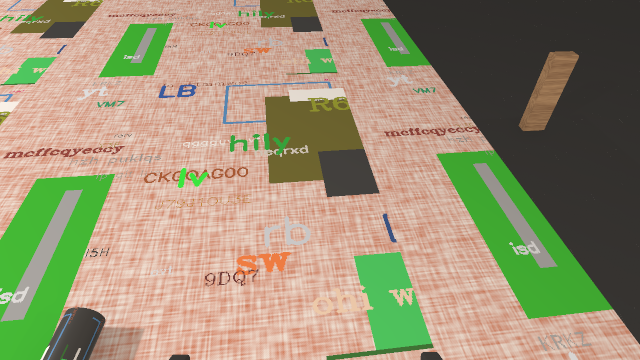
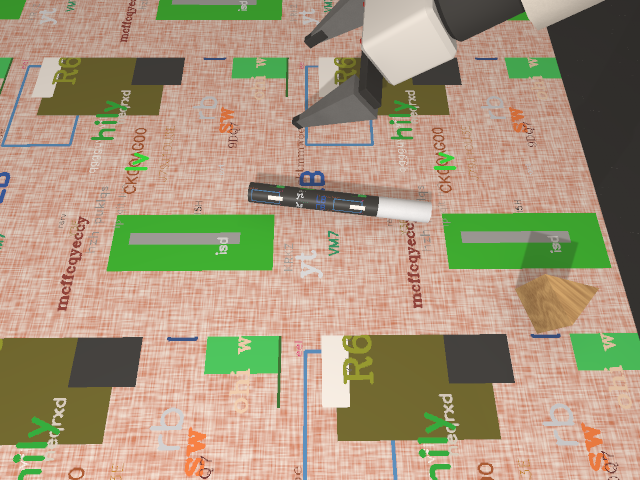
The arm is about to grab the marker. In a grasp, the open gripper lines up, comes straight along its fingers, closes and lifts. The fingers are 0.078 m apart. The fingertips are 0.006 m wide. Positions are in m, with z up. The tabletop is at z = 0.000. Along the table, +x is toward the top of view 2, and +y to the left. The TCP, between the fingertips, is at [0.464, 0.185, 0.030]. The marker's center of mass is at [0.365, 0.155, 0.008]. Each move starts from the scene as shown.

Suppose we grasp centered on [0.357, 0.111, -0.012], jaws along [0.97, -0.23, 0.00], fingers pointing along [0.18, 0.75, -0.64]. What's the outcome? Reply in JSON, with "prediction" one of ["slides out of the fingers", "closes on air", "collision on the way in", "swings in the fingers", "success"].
{"prediction": "collision on the way in"}

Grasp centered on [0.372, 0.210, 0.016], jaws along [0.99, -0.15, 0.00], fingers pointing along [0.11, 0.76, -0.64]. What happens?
It slips out of the fingers as they lift.

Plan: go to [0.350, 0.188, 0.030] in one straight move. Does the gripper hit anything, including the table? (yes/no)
no
